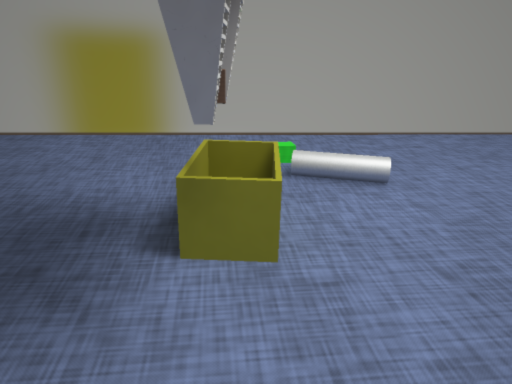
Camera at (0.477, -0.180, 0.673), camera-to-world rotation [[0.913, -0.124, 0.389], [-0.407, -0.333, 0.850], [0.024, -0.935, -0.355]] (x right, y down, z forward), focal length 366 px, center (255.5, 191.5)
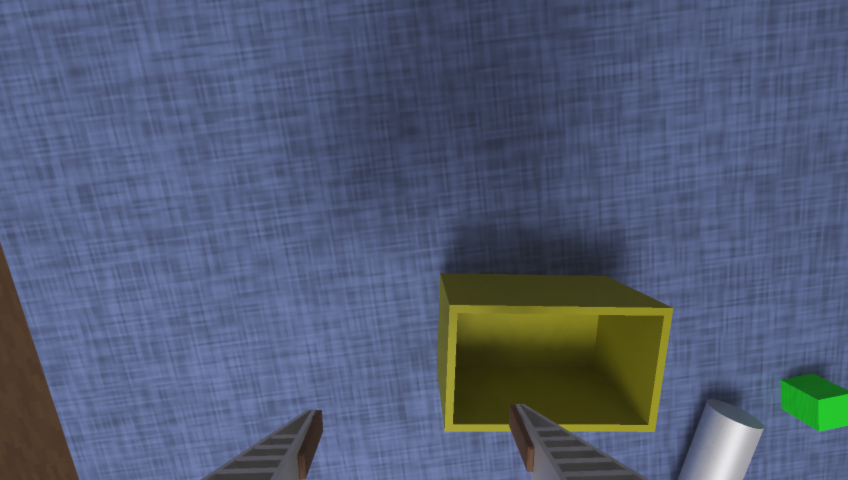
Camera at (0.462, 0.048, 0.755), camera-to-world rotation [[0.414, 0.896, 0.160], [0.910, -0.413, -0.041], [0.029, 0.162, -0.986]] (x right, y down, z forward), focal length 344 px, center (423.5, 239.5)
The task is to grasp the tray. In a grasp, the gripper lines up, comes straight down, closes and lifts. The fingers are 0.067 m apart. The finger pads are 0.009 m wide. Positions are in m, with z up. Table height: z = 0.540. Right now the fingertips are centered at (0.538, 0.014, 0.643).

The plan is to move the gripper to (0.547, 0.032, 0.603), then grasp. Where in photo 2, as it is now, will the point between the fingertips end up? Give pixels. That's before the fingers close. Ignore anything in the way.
(458, 361)

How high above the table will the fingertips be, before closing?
0.063 m

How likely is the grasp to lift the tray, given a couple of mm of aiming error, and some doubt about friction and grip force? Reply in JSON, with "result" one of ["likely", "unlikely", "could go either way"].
{"result": "unlikely"}

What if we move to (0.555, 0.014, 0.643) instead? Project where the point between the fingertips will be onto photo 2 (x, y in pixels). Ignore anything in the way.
(435, 453)
